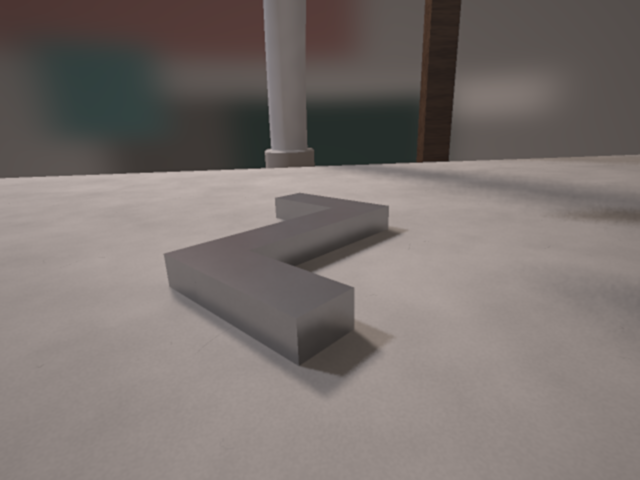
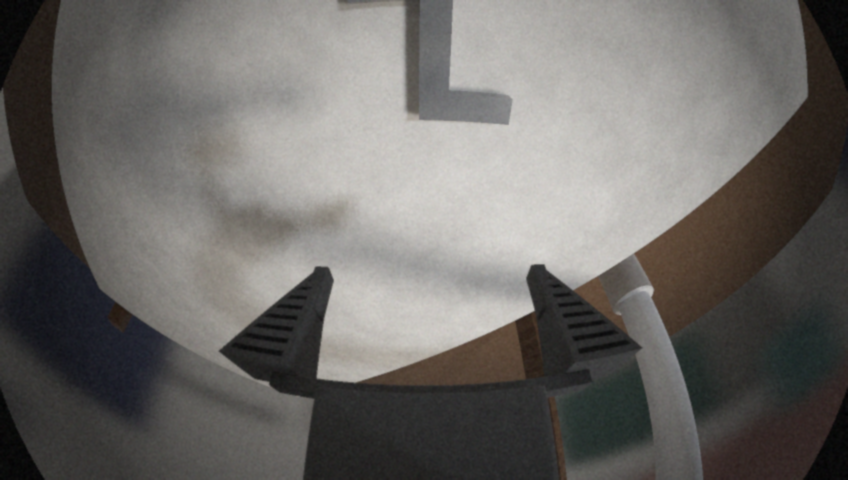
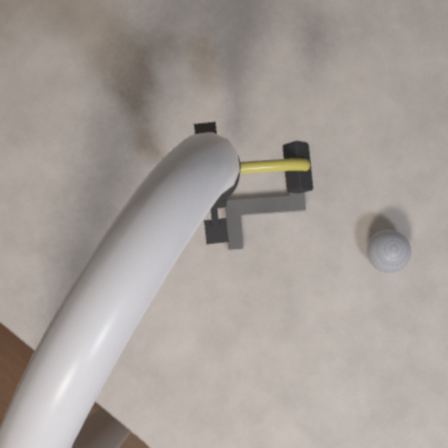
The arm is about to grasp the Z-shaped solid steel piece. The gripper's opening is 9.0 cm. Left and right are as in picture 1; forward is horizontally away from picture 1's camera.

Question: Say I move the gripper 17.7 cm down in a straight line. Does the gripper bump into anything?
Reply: Yes
